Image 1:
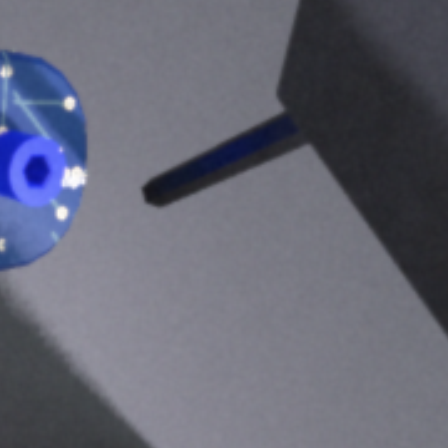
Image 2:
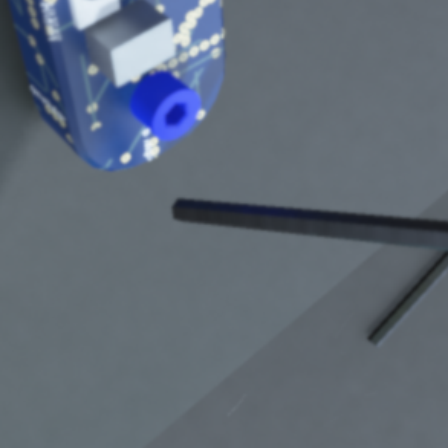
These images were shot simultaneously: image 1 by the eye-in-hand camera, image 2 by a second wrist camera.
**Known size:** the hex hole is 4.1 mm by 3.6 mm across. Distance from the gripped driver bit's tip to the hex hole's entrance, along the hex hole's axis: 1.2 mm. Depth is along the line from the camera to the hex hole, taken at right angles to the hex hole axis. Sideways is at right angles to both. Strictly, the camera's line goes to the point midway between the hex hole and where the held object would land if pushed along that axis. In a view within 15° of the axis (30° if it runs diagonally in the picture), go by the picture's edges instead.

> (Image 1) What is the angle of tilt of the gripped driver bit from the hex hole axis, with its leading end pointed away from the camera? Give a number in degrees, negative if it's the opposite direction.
28

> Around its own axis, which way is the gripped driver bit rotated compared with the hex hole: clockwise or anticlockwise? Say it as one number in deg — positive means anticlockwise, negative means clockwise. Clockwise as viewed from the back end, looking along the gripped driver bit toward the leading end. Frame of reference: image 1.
-21

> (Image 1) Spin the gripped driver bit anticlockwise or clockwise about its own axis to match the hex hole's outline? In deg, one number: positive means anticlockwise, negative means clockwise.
21

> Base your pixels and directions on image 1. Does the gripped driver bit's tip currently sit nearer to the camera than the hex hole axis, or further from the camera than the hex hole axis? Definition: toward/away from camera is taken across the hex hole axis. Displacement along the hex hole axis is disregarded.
further

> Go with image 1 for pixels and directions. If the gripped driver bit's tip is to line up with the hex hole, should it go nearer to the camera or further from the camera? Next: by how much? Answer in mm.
17.2 mm nearer

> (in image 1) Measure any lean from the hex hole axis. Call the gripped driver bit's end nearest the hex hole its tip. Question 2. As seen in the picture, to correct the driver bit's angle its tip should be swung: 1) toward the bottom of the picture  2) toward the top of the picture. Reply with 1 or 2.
2

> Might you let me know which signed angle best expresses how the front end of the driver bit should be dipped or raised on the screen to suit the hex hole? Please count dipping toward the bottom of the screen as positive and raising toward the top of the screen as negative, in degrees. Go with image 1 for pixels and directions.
-14°

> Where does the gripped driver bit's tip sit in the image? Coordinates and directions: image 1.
(155, 193)

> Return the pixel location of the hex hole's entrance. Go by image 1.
(38, 171)

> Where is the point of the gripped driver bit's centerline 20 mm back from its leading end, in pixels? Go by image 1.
(218, 164)

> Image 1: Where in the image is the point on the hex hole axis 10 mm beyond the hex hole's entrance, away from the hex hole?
(95, 187)

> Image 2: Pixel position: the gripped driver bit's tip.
(178, 209)

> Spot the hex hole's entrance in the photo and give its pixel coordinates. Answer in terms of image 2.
(176, 115)

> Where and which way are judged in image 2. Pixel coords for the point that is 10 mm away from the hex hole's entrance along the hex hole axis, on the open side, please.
(221, 154)

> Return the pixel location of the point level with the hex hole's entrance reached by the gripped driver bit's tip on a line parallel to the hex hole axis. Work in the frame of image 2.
(173, 205)

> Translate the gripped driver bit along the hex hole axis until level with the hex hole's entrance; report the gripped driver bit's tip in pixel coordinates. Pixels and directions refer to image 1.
(148, 191)

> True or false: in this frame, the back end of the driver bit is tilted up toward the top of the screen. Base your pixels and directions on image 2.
True

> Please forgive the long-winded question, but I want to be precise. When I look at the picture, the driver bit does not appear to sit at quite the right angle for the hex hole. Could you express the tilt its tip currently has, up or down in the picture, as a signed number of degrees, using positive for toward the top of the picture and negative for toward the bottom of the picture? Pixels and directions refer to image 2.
-28°

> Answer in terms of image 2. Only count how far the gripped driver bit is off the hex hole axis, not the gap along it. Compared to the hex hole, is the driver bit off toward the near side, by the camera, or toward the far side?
Toward the far side, 14.1 mm.

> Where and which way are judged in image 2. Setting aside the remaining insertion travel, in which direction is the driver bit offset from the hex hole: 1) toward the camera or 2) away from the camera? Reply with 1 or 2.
2
